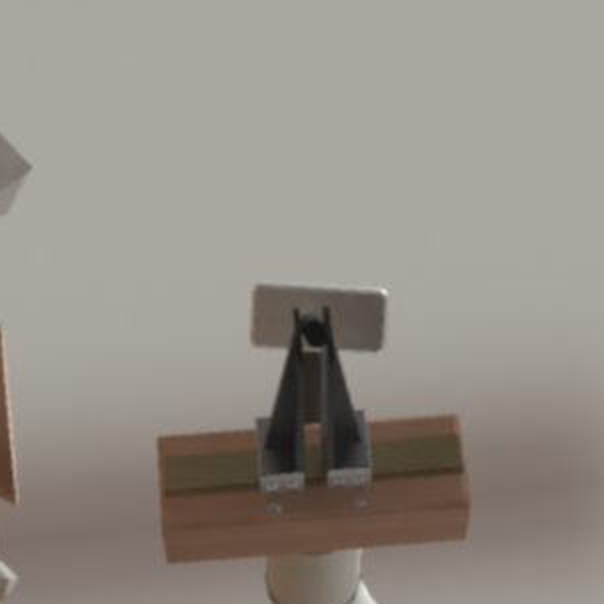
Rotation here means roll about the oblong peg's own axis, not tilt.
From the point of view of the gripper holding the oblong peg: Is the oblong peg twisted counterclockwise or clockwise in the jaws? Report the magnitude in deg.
Clockwise, 17°
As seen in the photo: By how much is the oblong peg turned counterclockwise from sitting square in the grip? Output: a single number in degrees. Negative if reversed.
17
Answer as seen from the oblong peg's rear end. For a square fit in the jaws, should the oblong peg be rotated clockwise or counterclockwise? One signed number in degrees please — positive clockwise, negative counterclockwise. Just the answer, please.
-17
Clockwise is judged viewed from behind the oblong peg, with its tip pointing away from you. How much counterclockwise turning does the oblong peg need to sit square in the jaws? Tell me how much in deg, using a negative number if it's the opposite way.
17
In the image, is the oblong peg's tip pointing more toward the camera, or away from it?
Toward
